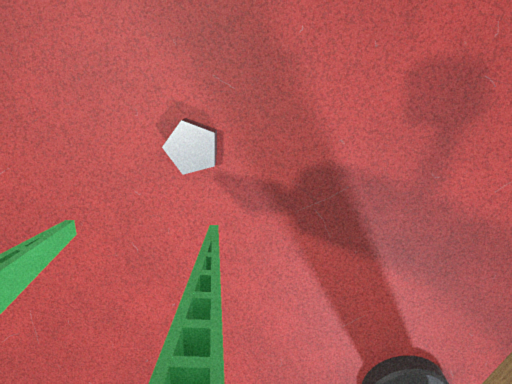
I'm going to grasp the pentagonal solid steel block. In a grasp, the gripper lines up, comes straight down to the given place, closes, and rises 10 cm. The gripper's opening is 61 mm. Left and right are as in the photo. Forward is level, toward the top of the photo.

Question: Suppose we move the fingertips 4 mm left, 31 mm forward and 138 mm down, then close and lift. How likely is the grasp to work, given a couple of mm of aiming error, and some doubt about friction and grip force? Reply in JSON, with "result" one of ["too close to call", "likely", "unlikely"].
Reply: {"result": "unlikely"}

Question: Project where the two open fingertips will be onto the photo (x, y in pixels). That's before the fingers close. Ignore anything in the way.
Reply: (151, 116) and (227, 118)

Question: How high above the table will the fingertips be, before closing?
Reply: 3 mm
